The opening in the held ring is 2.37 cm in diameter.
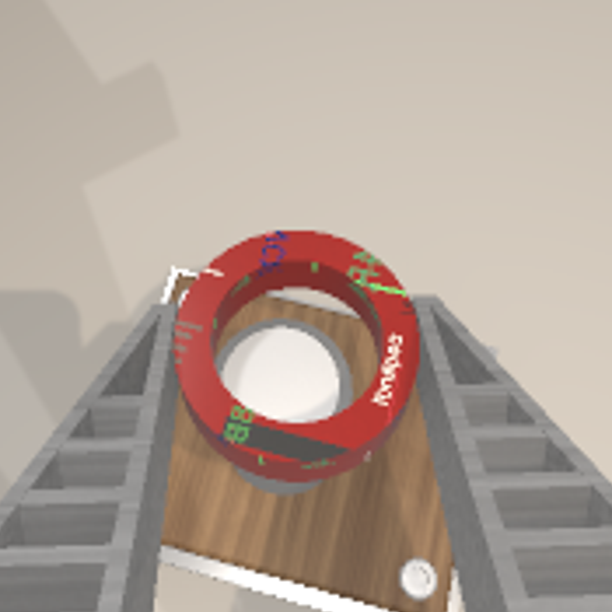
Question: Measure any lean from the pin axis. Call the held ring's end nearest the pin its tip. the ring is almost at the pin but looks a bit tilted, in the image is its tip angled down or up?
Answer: its tip is angled down.
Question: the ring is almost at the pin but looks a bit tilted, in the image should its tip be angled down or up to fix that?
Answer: its tip should be angled up.
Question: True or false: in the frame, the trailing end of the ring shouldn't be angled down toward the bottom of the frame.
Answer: False
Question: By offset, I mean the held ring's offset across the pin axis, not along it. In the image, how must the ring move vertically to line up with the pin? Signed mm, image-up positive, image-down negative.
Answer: -2.7 mm
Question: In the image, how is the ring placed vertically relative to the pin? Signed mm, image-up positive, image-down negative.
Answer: +2.7 mm
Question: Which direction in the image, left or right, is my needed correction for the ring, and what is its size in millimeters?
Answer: Left, 2.4 mm
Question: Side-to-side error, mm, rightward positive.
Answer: 2.4 mm
